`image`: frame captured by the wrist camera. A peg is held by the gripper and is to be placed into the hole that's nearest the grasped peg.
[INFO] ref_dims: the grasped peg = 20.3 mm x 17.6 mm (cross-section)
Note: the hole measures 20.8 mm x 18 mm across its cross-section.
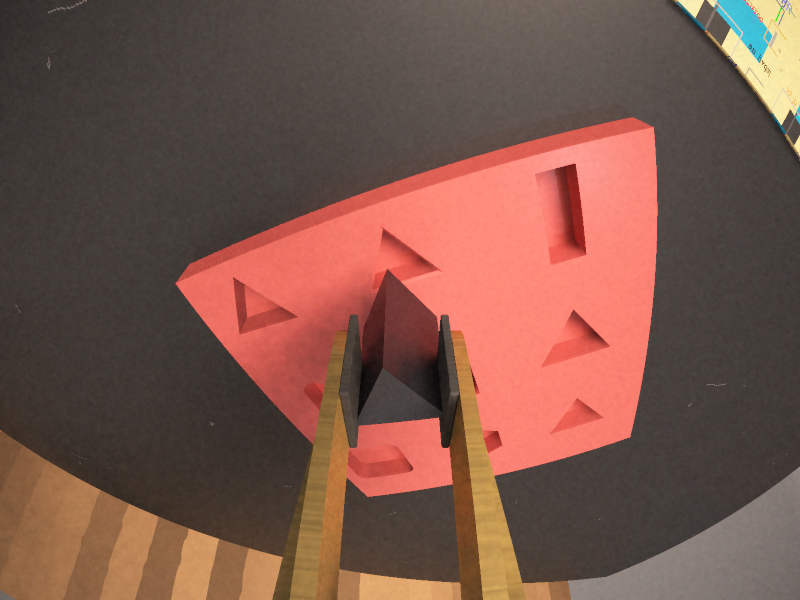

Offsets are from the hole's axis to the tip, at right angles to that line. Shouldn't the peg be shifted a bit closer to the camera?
Yes
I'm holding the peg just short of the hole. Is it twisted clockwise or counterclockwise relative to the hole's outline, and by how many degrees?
Clockwise, 10 degrees.
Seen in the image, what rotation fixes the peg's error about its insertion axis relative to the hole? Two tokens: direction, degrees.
anticlockwise 10
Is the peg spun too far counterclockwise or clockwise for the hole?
Clockwise
